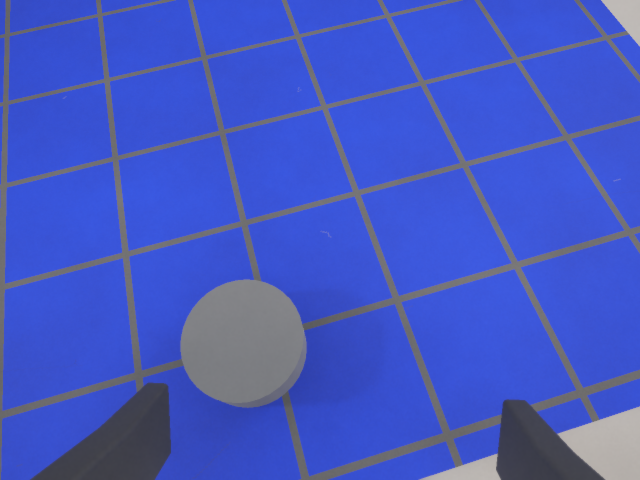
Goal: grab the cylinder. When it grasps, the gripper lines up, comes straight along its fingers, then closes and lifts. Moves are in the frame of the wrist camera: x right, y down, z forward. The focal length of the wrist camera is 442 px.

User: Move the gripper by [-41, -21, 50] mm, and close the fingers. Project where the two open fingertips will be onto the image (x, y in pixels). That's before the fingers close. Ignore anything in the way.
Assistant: [106, 309] and [332, 318]

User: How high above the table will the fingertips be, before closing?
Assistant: 22 mm

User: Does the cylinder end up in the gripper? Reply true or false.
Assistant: true

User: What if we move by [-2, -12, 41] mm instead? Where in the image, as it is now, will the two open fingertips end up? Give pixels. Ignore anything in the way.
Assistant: [202, 339] and [444, 349]

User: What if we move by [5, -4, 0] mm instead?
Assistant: [188, 406] and [518, 422]
